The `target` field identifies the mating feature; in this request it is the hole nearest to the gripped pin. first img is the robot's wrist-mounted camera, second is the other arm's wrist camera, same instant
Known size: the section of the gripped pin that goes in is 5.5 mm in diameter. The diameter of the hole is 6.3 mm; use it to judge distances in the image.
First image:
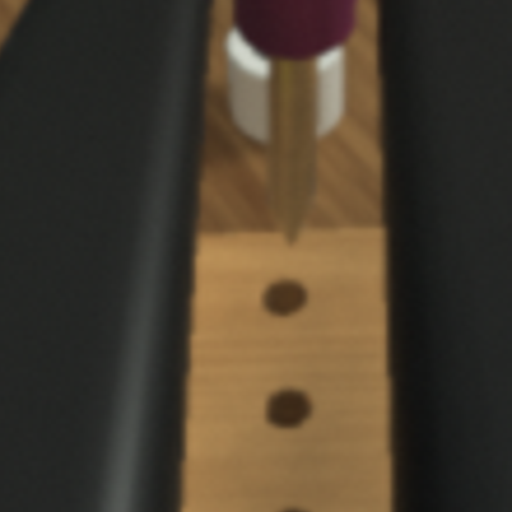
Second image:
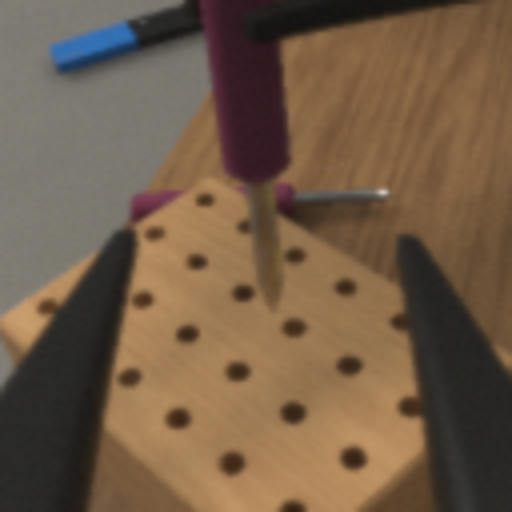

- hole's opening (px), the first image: (286, 407)
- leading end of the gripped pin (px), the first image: (290, 243)
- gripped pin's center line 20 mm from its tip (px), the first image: (292, 130)
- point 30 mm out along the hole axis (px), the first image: (276, 258)
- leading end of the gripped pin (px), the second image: (274, 313)
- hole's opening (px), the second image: (293, 412)
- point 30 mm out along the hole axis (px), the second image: (280, 326)
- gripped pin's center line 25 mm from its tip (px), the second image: (262, 216)
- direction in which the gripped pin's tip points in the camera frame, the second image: [0.06, 0.69, 0.72]
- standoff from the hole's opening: 33 mm
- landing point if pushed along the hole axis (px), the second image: (289, 408)
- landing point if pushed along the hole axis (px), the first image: (299, 408)
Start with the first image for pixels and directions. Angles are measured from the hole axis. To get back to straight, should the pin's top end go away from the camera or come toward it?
Away
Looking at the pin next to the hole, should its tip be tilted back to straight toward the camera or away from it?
Its tip should be tilted back toward the camera.
